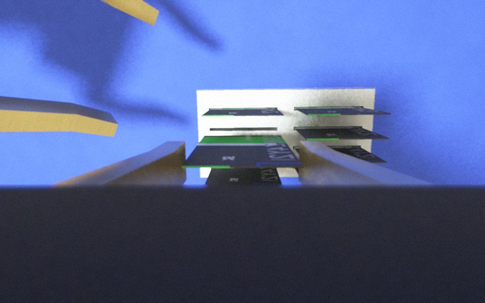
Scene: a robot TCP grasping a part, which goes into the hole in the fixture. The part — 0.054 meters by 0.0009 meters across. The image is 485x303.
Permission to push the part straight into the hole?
Yes. It's lined up and straight, so guide it straight in.
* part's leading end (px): (242, 135)
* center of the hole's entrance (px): (243, 129)
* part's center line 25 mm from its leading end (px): (242, 142)
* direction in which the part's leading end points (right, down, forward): [0.00, -0.21, 0.98]
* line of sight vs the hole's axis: 8°
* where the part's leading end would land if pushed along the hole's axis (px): (242, 128)
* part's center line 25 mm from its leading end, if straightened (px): (242, 142)
